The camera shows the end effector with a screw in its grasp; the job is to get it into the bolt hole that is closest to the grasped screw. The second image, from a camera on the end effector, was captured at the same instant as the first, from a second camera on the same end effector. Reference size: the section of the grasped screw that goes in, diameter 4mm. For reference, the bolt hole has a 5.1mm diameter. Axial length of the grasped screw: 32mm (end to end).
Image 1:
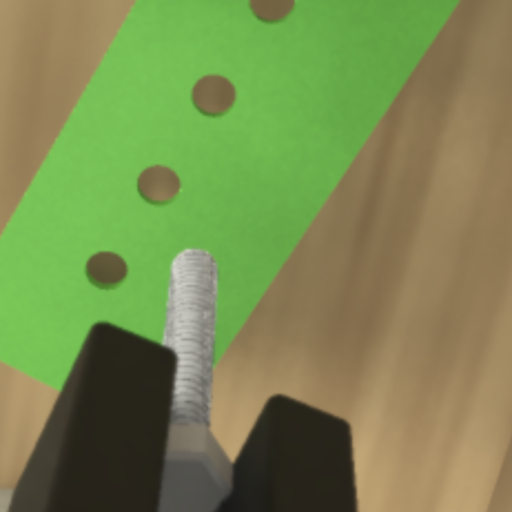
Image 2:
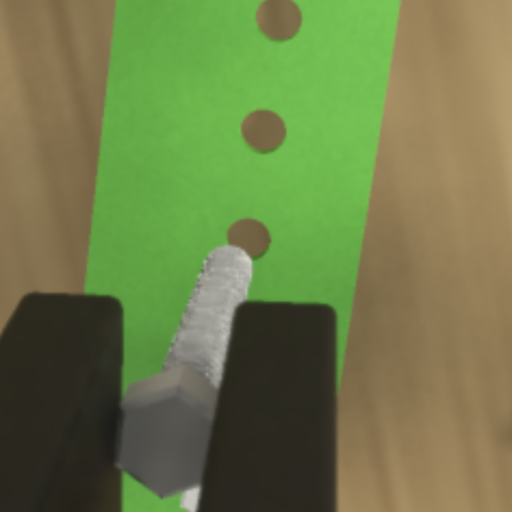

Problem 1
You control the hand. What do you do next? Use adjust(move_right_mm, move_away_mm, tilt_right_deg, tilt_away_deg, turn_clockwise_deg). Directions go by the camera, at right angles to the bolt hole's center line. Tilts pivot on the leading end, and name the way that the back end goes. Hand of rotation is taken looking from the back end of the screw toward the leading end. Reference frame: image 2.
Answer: adjust(0.5, 0.4, 2, 1, 0)
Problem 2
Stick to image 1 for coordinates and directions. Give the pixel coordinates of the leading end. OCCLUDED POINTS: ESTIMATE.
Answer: (194, 268)
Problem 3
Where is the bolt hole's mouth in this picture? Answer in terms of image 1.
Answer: (213, 95)
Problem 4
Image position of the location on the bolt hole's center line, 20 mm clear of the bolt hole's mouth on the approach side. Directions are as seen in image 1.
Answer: (205, 159)
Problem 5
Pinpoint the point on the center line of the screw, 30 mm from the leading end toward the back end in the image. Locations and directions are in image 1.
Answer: (177, 480)
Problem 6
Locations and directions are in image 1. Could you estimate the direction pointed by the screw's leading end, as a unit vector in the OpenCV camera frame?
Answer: [-0.02, -0.44, 0.90]
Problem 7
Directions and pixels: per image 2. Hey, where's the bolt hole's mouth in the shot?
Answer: (263, 131)
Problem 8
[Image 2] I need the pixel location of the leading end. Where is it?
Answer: (228, 268)
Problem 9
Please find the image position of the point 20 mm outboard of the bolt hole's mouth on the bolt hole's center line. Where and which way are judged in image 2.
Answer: (252, 185)
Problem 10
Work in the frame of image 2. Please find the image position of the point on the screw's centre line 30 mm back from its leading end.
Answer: (172, 434)
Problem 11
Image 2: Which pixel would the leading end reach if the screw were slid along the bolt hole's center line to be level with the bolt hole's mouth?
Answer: (259, 127)
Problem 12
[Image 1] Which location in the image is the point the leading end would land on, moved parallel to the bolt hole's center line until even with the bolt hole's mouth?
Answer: (215, 101)
